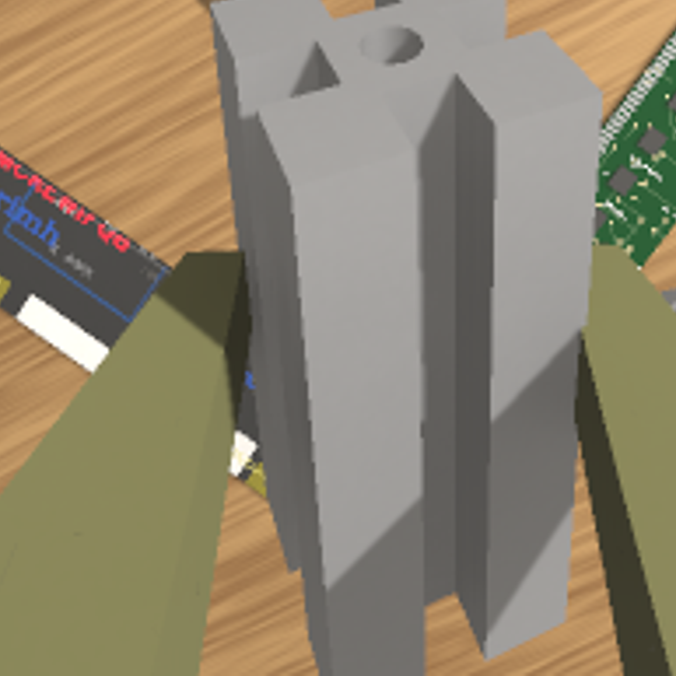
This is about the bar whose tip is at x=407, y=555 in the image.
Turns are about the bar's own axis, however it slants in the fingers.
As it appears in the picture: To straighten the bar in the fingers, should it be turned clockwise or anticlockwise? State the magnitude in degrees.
22° clockwise
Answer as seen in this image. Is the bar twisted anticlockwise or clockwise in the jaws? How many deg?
22° anticlockwise
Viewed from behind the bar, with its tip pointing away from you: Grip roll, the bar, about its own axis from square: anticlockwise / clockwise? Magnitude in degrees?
22° anticlockwise
